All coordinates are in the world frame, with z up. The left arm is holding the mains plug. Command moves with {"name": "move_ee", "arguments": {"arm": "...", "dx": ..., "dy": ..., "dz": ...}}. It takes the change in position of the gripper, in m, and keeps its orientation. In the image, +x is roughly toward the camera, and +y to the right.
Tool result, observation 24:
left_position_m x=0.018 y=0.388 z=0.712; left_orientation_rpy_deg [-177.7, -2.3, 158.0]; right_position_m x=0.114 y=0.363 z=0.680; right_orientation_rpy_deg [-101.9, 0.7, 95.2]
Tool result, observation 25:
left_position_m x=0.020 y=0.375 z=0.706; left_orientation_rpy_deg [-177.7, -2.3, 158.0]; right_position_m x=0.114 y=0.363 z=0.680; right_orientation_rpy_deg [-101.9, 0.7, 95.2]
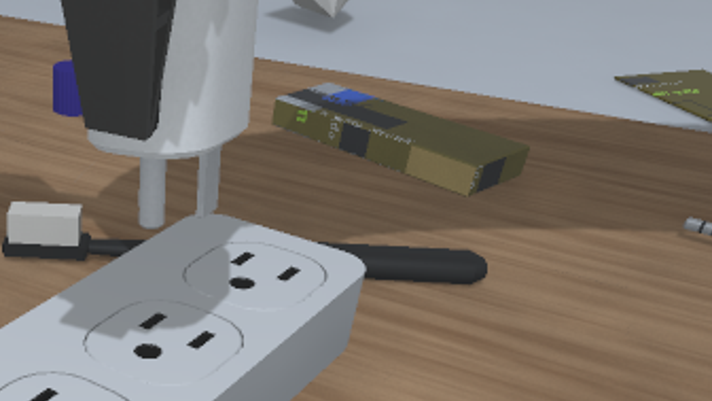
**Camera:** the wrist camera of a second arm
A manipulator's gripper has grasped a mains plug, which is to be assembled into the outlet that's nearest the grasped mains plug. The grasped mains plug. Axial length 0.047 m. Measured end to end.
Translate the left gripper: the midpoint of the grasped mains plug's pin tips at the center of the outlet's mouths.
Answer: {"name": "move_ee", "arguments": {"arm": "left", "dx": -0.001, "dy": 0.002, "dz": -0.029}}
